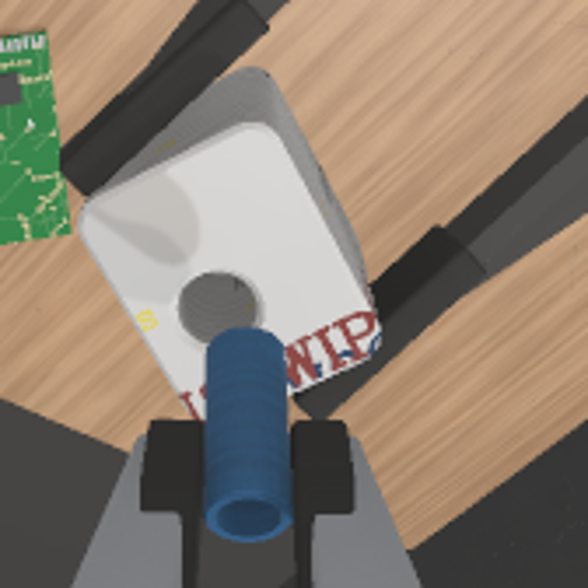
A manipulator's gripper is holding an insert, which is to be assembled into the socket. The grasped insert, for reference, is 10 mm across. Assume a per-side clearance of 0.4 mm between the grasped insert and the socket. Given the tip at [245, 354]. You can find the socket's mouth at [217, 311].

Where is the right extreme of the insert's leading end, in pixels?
[285, 355]
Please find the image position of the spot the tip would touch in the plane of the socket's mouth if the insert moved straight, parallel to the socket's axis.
[246, 314]
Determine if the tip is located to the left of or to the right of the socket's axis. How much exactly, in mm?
right, 3.9 mm
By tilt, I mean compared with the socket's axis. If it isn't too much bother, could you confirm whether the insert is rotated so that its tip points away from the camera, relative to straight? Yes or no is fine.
No
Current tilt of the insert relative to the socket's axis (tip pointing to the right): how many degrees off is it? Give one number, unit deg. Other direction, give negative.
-2
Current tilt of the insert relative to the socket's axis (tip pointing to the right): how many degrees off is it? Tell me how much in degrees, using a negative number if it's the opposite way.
-2
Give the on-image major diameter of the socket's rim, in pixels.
80 px
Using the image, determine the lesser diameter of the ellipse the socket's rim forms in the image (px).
73 px
